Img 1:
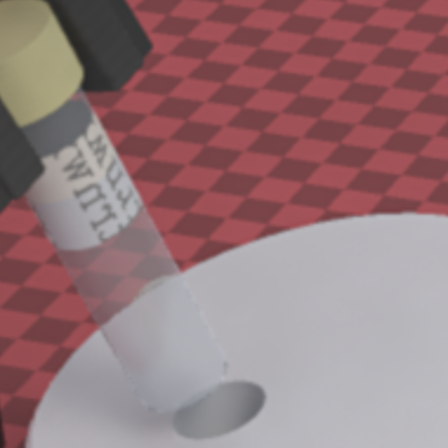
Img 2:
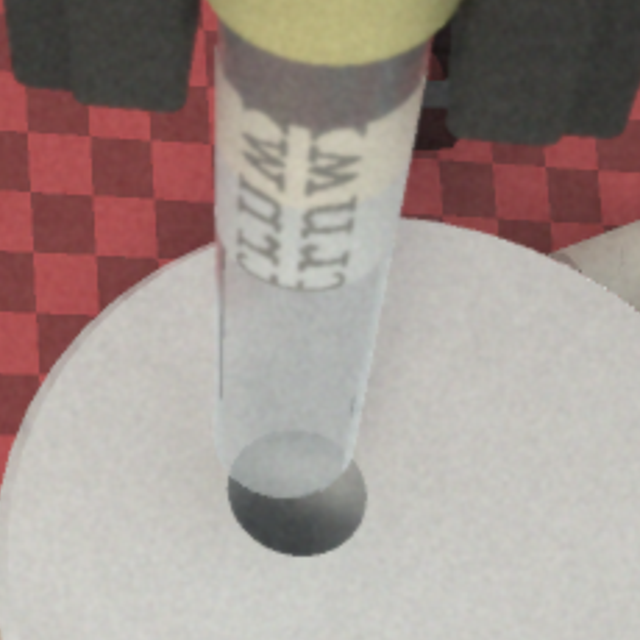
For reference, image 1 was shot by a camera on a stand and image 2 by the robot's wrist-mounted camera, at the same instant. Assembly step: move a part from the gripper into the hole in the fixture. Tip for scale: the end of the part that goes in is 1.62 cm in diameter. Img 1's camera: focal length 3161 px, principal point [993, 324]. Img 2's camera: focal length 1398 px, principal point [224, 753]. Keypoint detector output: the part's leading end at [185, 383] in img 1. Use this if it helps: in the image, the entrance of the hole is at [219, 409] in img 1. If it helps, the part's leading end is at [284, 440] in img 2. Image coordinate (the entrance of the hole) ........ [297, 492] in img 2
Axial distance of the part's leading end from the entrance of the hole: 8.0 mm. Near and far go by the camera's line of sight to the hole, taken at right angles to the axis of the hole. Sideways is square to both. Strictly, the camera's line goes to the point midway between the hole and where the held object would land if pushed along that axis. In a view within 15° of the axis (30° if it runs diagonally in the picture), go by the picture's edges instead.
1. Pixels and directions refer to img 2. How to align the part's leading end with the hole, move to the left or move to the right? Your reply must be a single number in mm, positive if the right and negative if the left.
3.4
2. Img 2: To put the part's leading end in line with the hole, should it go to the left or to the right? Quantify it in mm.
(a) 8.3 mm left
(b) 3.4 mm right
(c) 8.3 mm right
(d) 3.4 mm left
b
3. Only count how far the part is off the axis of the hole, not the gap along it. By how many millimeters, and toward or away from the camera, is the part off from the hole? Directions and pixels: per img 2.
1.3 mm away from the camera.
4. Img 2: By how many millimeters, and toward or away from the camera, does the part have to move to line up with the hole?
1.3 mm toward the camera.
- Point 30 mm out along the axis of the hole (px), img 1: [162, 271]
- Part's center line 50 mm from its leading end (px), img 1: [63, 161]
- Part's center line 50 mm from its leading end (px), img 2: [316, 109]
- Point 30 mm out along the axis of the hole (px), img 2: [347, 349]
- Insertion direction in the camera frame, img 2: [-0.12, 0.30, 0.95]
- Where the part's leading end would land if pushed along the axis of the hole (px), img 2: [273, 474]
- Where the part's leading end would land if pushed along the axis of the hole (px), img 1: [200, 419]
